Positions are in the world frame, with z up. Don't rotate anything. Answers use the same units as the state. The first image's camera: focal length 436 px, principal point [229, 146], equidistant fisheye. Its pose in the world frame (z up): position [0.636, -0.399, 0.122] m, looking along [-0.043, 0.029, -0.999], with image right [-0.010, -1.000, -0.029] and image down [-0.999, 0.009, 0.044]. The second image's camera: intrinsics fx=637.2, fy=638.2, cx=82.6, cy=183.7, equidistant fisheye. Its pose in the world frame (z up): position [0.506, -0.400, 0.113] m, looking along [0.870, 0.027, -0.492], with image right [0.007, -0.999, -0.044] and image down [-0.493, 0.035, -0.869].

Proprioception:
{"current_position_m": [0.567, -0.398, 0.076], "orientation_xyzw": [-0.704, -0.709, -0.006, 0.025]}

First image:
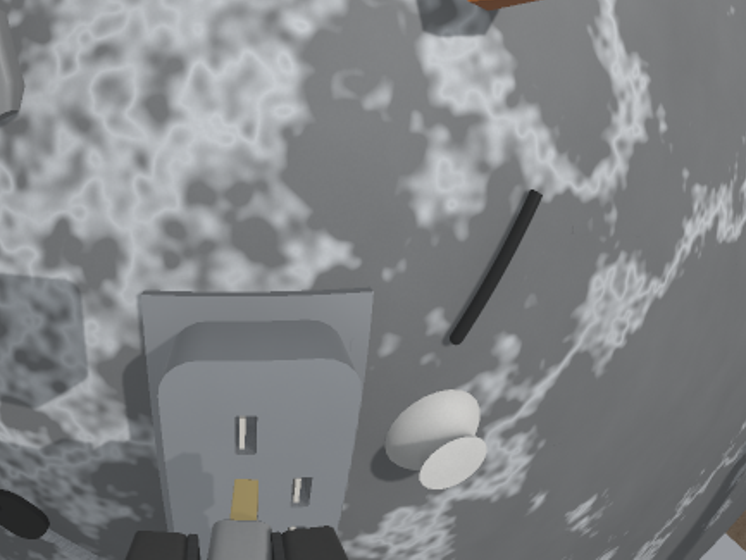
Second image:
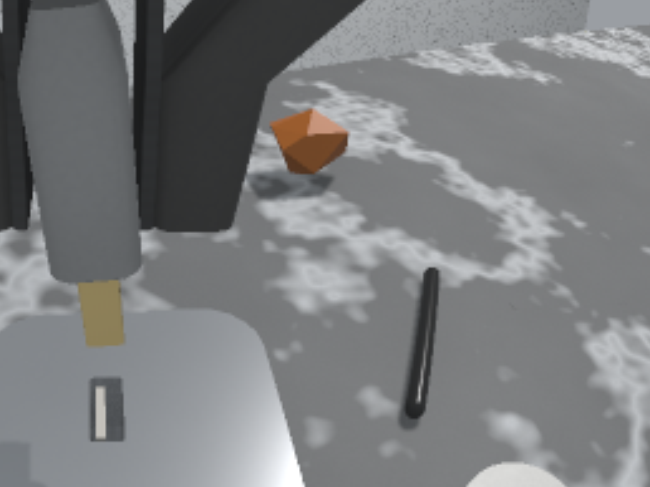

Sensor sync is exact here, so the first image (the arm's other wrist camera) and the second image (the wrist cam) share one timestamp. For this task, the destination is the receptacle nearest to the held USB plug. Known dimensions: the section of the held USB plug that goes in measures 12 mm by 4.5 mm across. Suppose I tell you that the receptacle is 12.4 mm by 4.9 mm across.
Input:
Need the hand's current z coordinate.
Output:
0.076 m

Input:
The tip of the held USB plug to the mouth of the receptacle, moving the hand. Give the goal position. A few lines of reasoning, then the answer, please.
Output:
Now at [0.567, -0.398, 0.076]
Move by [0.001, 0.000, -0.019]
x: 0.567 + 0.001 = 0.568
y: -0.398 + 0.000 = -0.398
z: 0.076 - 0.019 = 0.057
Answer: [0.568, -0.398, 0.057]

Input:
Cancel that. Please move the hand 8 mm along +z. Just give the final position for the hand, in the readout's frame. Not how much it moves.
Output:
[0.567, -0.398, 0.084]
